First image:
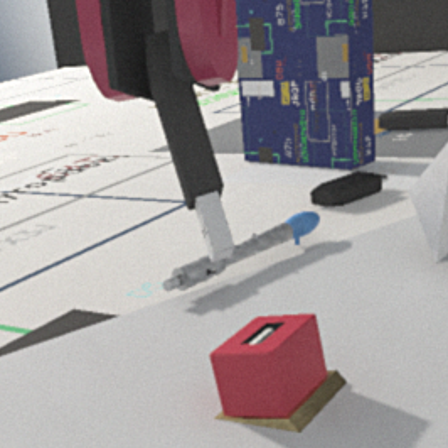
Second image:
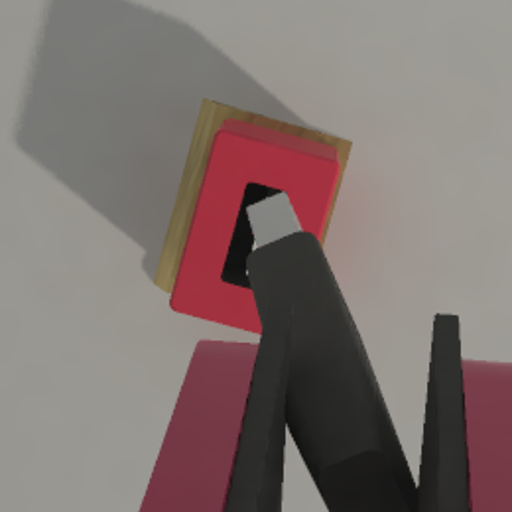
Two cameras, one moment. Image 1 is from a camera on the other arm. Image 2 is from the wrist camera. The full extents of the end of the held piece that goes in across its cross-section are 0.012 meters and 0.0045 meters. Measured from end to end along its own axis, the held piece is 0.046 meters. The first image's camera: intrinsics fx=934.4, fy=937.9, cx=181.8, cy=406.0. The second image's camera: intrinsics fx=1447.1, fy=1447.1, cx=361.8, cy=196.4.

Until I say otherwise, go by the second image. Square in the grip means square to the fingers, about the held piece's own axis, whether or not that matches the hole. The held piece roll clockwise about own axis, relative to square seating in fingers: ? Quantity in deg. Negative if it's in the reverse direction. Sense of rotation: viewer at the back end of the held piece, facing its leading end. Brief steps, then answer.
Across its leading end, its midline runs from (266, 252) to (305, 235)
Square in the fingers, that would run from (264, 244) to (306, 243)
So it's rolled about 24° counterclockwise
Answer: -24

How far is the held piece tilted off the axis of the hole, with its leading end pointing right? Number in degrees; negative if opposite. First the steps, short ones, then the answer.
Leading end at (285, 243)
30 mm back along its center line: (335, 401)
If it were straight, that would be at (278, 305)
The difference has a component of 57.2 px right
At about 11.42 px/mm, that's 57.2 / 11.42 = 5.0 mm
Its back end leans asin(5.0 / 30) = 10° that way, so its leading end points left
Answer: -10

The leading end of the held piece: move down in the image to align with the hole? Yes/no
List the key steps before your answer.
Leading end at (285, 243), hole at (254, 236)
Gap along the axis ≈ 18.8 mm
Pushed straight in, it lands at (289, 215)
Its miss has a component of 20.6 px up in the image
Scale that way ≈ 8.23 px/mm
Offset = 20.6 / 8.23 = 2.5 mm
Answer: yes

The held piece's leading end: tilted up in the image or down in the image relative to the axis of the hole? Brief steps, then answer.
Leading end at (285, 243)
30 mm back along its center line: (335, 401)
If it were straight, that would be at (278, 305)
The difference has a component of 101.4 px down in the image
At about 11.11 px/mm, that's 101.4 / 11.11 = 9.1 mm
Its back end leans asin(9.1 / 30) = 18° that way, so its leading end points up in the image
Answer: up

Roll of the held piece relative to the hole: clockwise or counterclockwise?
counterclockwise

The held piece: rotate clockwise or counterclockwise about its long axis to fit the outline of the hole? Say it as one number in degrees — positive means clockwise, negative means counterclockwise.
+38
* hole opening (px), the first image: (263, 333)
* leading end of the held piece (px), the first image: (222, 255)
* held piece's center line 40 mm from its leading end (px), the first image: (165, 69)
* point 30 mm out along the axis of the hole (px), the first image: (233, 195)
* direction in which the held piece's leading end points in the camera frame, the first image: [0.30, 0.96, 0.01]
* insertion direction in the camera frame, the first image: [0.23, 0.90, 0.36]
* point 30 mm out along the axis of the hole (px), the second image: (240, 289)
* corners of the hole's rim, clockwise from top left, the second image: (247, 180), (289, 192), (261, 292), (219, 281)
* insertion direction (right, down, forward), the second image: [-0.03, -0.15, 0.99]
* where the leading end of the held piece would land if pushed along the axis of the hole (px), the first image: (242, 339)

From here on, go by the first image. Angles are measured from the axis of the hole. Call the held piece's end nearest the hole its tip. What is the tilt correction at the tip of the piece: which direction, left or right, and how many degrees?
Left, 5°

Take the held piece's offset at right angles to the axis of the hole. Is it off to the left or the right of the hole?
left

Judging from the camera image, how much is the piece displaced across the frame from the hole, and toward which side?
4.7 mm toward the left
